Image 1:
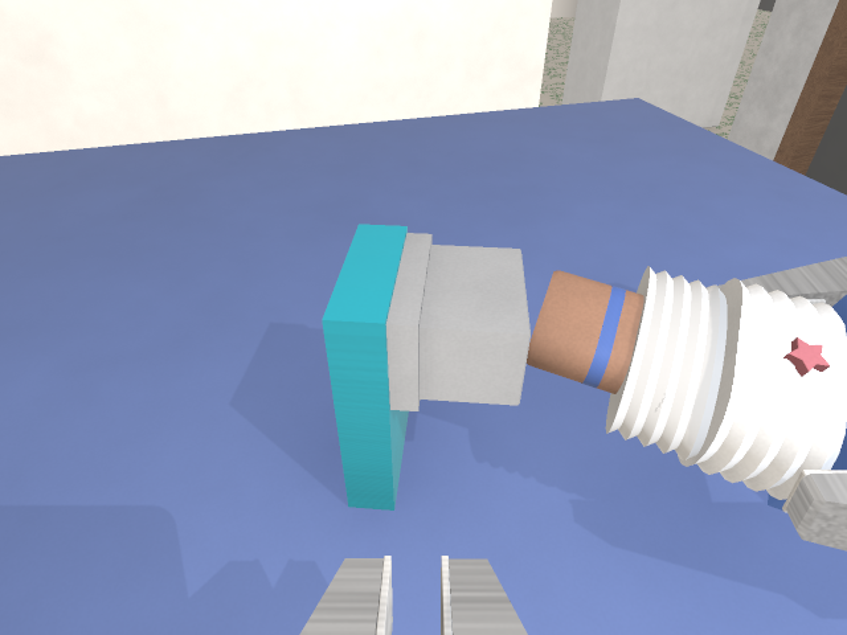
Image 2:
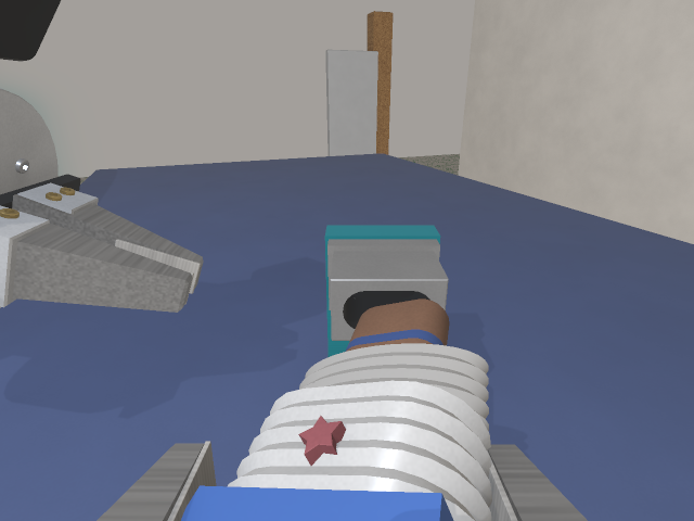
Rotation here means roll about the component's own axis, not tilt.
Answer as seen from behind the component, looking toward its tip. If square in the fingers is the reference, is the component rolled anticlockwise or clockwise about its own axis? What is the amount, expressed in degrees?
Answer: anticlockwise, 21.9°

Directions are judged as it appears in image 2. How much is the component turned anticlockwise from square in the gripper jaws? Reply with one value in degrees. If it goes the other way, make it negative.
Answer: +21.9

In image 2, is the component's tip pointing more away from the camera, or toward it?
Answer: away
